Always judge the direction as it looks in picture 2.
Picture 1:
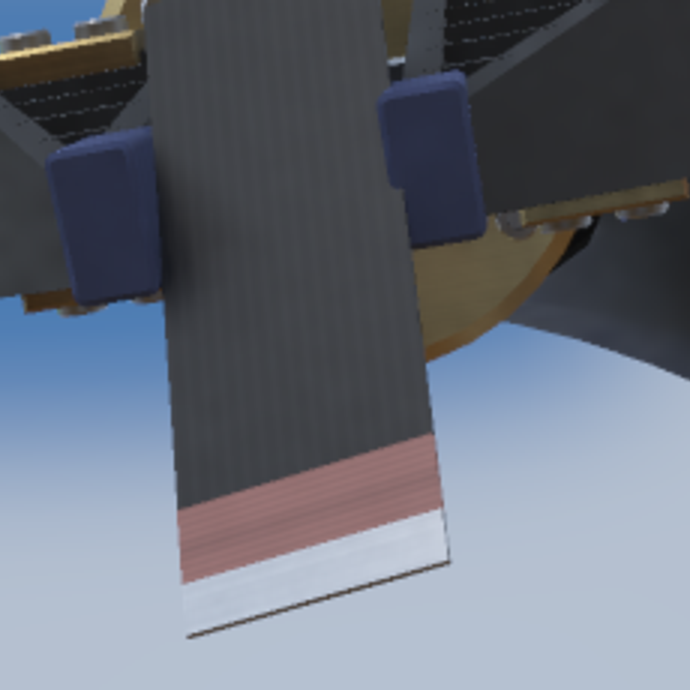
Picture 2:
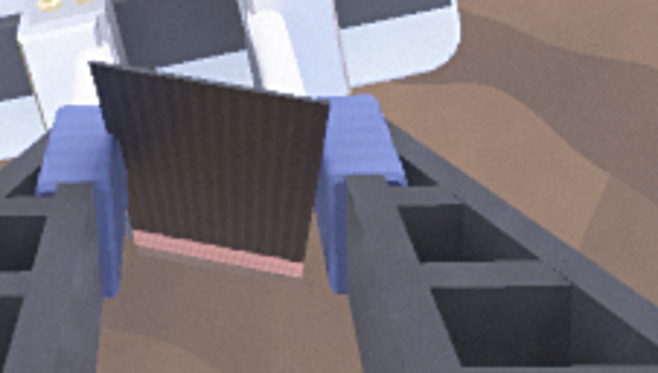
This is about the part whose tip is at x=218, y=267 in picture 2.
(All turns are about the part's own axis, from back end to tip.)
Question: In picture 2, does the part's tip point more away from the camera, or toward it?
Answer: Away
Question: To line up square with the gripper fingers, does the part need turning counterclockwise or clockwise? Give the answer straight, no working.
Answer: Counterclockwise
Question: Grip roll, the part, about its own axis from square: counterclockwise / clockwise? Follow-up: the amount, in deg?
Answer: Clockwise, 13°
